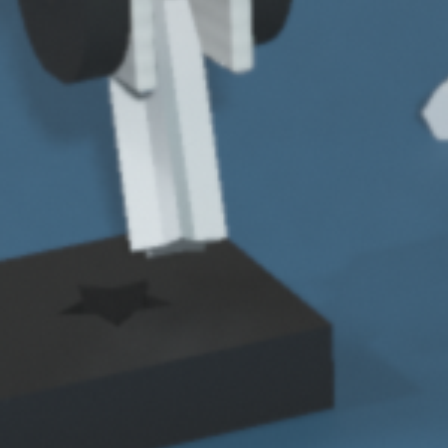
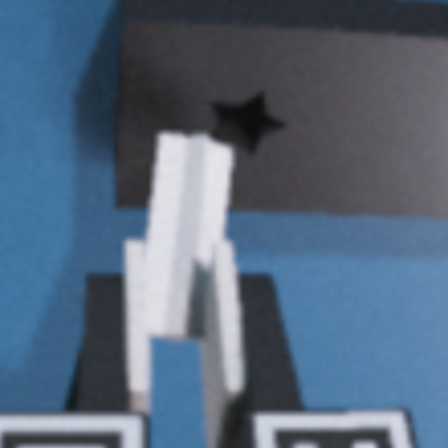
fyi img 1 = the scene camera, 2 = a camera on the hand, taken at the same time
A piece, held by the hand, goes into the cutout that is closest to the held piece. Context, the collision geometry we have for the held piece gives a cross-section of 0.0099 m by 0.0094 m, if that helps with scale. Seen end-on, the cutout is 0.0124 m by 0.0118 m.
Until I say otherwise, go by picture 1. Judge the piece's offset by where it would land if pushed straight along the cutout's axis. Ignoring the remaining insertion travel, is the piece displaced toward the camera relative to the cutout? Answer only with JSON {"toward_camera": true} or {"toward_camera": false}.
{"toward_camera": false}
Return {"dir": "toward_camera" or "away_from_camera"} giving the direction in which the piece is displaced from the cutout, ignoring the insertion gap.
{"dir": "away_from_camera"}
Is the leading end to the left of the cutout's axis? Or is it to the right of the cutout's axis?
Right
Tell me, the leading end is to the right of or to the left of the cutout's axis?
Right
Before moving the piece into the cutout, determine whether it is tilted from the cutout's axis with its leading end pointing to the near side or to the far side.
Near side
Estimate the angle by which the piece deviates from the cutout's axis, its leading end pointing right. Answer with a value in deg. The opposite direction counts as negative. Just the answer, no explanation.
4
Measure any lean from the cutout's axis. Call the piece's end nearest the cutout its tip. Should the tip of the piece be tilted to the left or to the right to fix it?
The tip should be tilted to the left.
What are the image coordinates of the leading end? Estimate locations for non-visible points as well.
[178, 246]
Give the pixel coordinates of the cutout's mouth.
[114, 301]
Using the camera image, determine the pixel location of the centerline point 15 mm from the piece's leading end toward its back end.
[160, 108]
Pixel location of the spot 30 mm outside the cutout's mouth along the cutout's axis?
[95, 24]
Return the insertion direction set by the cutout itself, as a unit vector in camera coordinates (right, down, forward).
[0.11, 0.87, 0.49]
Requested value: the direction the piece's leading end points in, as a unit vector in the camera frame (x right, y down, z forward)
[0.12, 0.99, -0.06]
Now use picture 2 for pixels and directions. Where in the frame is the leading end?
[192, 144]
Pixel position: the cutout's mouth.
[243, 124]
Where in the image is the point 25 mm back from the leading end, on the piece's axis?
[170, 329]
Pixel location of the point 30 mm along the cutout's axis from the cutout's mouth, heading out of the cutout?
[268, 291]
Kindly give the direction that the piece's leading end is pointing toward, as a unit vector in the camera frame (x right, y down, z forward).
[0.14, -0.99, 0.10]
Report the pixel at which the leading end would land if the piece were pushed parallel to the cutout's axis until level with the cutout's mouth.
[190, 122]
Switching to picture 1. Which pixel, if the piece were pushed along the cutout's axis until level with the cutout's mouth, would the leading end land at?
[180, 287]
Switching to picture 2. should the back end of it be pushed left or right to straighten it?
right
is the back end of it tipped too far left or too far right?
left
